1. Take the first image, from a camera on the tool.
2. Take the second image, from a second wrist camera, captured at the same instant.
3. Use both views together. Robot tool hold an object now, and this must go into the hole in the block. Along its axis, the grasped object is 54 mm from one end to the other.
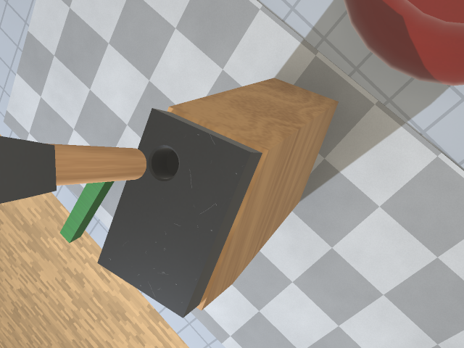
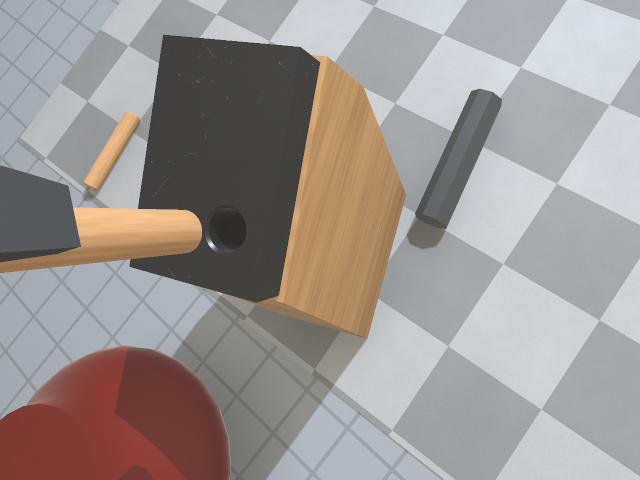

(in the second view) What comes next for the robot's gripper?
It's lined up and straight, so guide it straight in.
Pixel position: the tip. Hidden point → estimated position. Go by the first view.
(135, 163)
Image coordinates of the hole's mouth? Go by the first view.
(163, 163)
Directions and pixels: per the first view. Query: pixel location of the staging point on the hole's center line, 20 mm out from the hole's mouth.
(131, 163)
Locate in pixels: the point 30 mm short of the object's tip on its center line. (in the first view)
(63, 164)
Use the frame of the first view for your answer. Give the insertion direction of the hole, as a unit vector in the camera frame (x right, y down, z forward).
[0.36, -0.04, 0.93]
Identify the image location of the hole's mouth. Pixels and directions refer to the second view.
(225, 230)
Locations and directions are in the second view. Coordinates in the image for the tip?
(186, 231)
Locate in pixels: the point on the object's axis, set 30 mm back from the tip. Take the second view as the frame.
(88, 235)
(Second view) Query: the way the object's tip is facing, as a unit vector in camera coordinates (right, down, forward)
[0.35, -0.04, 0.93]
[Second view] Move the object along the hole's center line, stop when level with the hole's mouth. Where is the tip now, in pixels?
(225, 230)
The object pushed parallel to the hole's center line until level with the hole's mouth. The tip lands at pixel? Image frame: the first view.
(163, 163)
